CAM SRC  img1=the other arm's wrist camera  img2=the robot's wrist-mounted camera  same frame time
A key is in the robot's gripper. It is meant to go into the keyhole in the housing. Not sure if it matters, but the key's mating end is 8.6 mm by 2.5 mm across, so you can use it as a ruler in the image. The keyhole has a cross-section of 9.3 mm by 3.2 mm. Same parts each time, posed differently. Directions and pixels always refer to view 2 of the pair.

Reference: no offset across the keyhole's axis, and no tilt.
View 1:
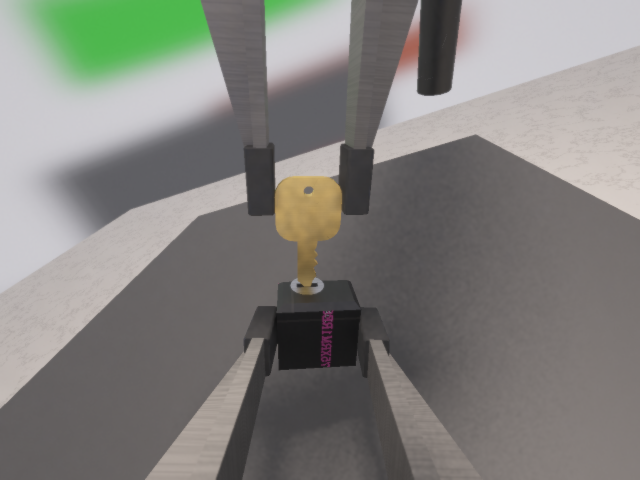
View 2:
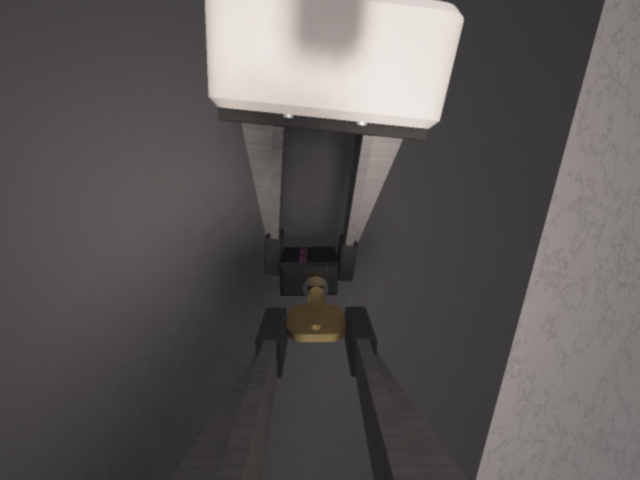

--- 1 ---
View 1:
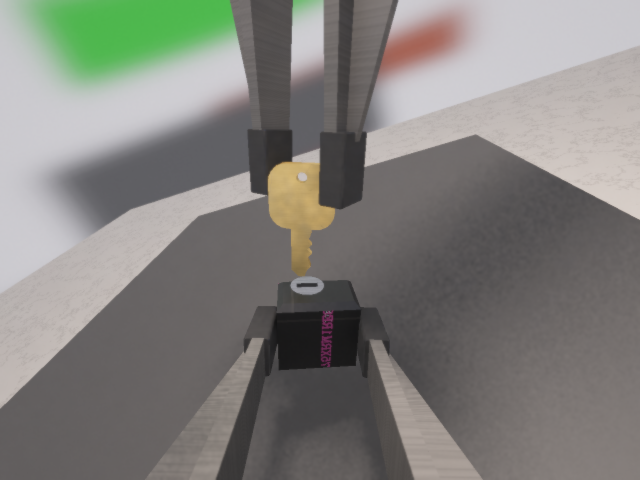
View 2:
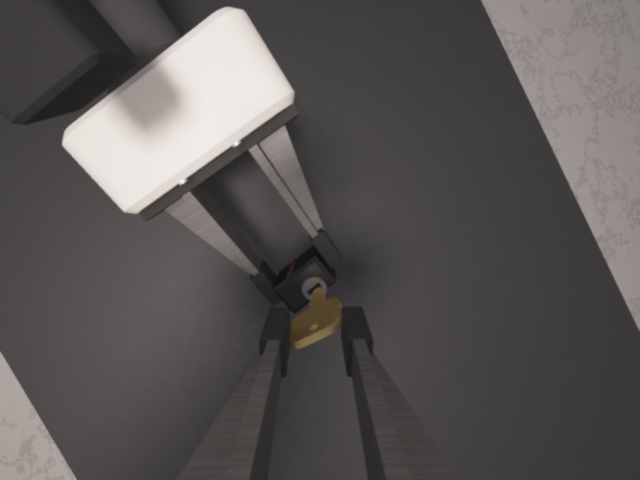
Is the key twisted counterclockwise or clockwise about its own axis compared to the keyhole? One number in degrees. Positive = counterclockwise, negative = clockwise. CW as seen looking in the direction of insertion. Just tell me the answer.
-10.7
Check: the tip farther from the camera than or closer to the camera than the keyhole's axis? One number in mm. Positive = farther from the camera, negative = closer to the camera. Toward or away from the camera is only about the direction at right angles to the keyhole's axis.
-1.7
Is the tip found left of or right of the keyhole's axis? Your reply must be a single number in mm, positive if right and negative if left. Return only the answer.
1.7
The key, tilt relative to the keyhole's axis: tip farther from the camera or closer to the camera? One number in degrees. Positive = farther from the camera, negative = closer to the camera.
0.0
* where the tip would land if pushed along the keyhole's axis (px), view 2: (317, 286)

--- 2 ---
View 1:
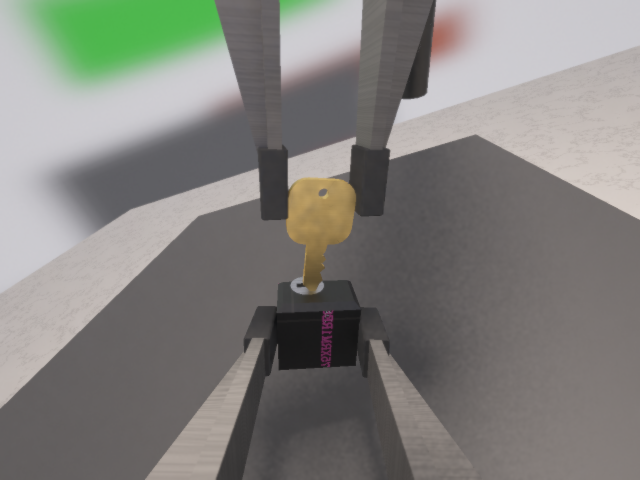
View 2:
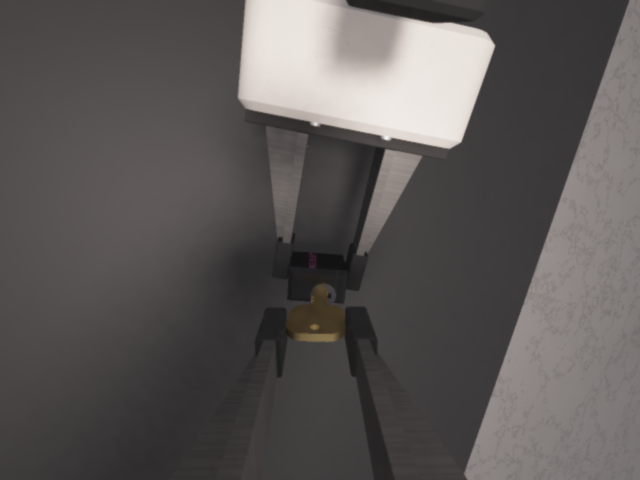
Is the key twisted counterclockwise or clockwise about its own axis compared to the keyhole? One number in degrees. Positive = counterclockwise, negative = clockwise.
5.5
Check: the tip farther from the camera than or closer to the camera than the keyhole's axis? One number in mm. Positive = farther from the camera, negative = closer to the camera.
-3.9
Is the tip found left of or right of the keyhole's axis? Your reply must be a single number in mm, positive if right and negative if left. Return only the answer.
-1.4
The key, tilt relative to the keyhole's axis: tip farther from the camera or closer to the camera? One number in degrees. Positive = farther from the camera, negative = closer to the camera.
0.4
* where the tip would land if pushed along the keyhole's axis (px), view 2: (320, 289)

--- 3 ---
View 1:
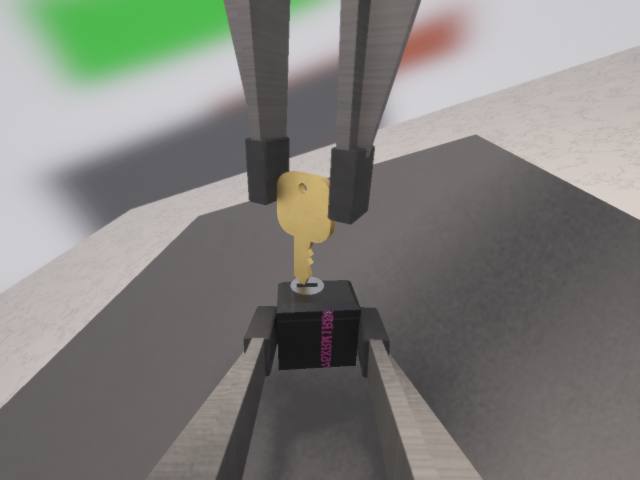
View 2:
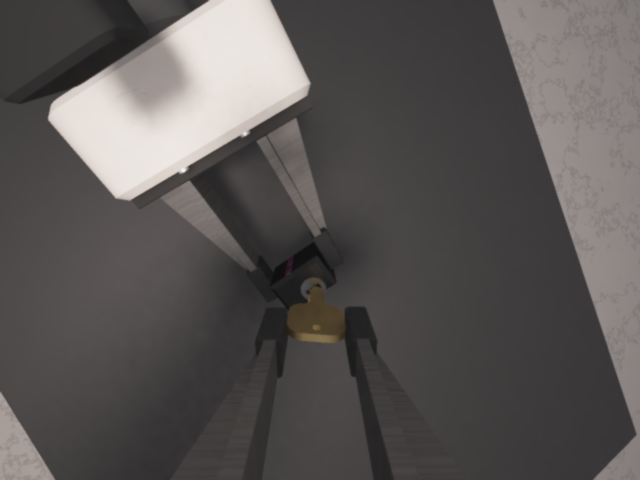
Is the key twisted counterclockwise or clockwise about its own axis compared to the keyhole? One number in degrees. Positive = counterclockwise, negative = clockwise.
-39.8
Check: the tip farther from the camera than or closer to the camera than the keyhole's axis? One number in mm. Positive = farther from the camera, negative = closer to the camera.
-1.2
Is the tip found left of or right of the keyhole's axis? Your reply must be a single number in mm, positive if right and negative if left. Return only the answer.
1.3
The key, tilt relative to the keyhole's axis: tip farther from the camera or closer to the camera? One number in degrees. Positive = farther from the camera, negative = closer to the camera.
1.1
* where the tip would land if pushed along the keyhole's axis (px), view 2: (315, 287)
